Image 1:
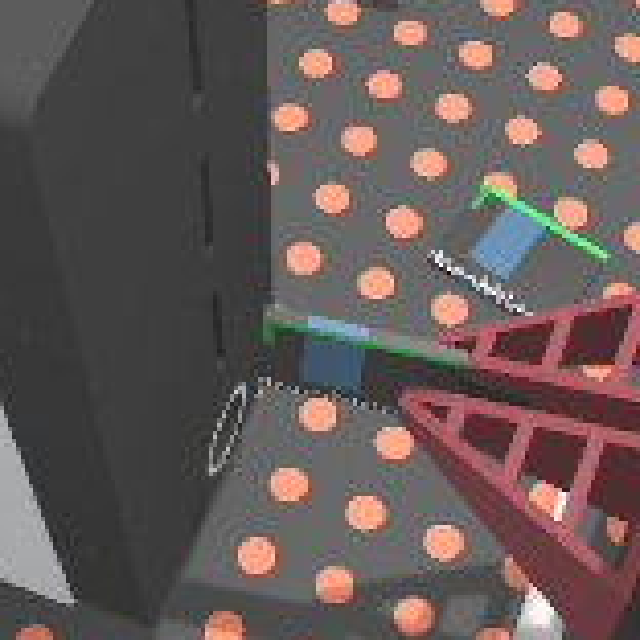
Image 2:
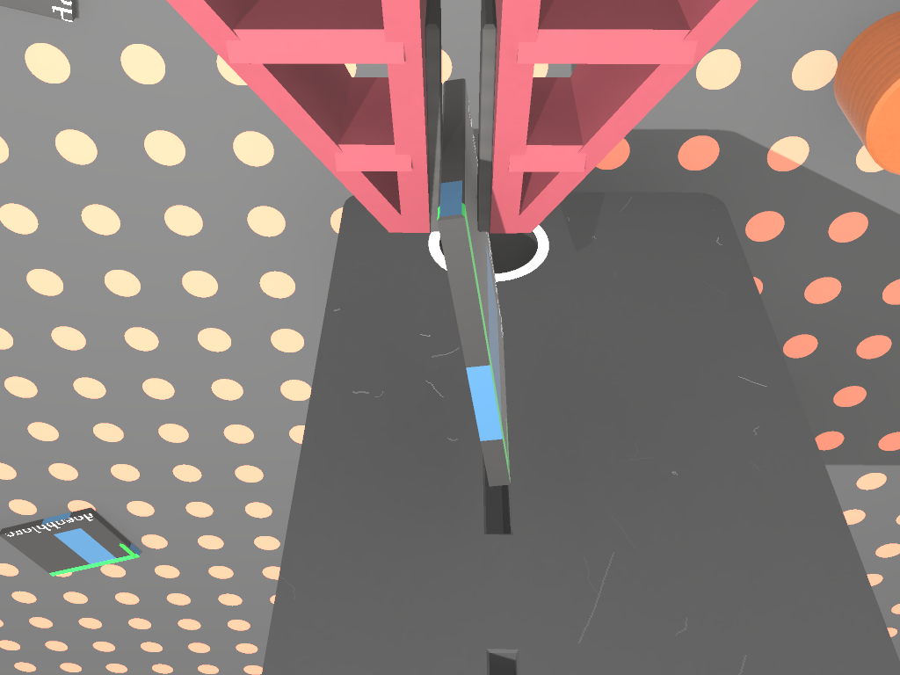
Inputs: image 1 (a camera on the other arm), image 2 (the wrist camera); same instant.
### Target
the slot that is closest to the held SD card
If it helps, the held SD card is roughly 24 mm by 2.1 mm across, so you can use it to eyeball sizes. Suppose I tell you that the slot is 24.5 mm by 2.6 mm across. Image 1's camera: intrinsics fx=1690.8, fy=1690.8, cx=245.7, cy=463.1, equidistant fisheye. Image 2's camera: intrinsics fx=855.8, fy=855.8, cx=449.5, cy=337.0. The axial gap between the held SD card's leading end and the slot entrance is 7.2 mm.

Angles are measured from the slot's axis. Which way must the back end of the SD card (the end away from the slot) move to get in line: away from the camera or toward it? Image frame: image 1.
Toward it
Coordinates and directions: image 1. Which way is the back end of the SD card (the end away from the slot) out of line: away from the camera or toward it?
Away from the camera
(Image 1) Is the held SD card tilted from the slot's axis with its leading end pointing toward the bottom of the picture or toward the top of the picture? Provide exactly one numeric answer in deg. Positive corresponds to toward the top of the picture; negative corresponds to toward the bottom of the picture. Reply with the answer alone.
-7
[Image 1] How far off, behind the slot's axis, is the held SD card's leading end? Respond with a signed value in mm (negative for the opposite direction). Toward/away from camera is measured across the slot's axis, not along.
0.0
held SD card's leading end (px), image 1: [261, 345]
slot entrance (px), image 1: [218, 331]
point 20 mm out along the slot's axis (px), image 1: [335, 372]
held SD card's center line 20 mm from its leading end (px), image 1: [384, 373]
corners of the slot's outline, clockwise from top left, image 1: [218, 287], [224, 359], [218, 372], [212, 301]
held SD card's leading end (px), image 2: [496, 400]
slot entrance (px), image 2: [495, 441]
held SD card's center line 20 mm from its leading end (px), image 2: [471, 252]
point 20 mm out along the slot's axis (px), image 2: [502, 313]
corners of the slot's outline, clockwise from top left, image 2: [482, 366], [503, 366], [510, 532], [486, 532]
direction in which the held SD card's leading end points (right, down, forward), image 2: [0.15, 0.74, 0.65]
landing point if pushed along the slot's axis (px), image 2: [494, 442]
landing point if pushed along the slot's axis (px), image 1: [219, 330]
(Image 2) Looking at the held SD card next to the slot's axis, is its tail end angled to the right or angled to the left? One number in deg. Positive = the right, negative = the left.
-9
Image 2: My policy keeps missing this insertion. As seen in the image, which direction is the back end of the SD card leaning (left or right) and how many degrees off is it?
Left, 9 degrees
